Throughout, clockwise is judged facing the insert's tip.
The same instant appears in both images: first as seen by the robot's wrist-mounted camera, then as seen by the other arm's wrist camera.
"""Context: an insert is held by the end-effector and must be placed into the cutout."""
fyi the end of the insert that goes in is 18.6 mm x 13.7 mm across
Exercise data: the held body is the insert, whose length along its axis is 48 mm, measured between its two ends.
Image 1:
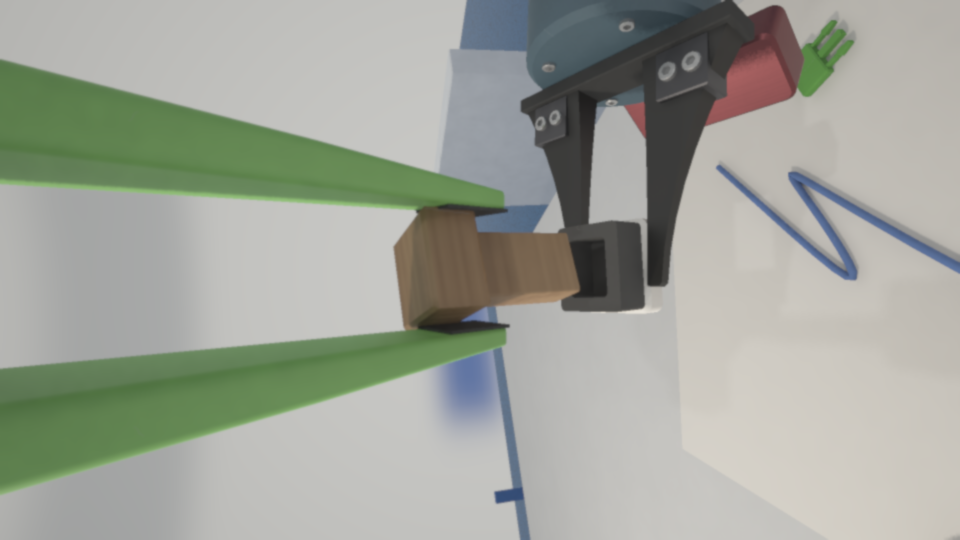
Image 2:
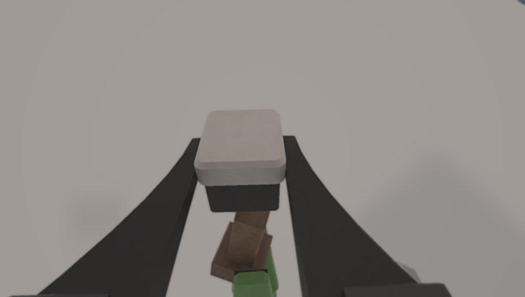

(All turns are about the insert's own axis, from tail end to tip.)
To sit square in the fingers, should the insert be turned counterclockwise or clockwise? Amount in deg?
counterclockwise, 18 degrees
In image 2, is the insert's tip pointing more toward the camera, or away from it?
toward
